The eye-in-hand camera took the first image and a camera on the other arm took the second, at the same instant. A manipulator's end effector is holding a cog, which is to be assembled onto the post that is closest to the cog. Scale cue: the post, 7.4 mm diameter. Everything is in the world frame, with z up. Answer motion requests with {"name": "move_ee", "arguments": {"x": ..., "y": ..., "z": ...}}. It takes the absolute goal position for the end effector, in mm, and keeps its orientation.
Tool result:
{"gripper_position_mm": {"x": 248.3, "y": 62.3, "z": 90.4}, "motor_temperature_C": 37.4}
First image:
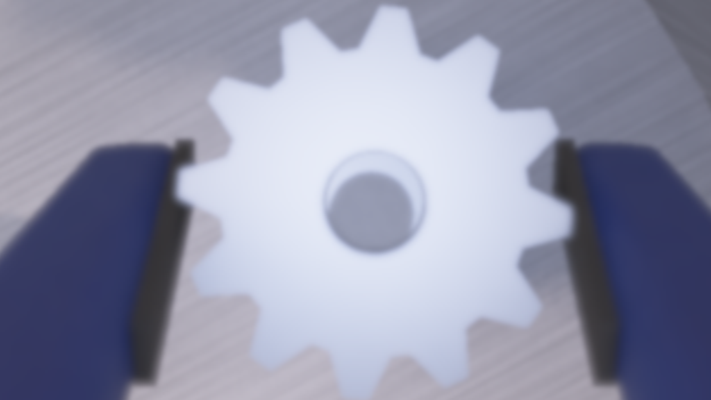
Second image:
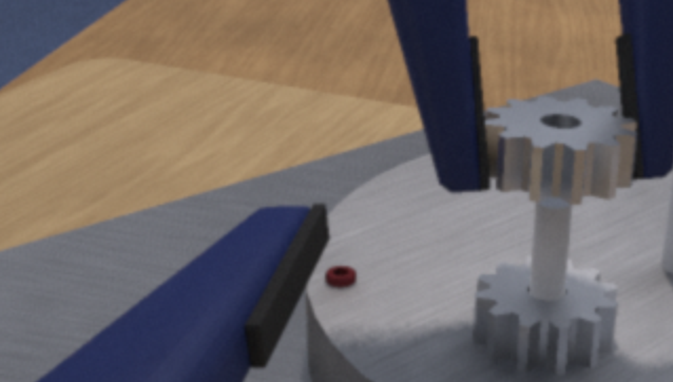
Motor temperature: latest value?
37.4 C
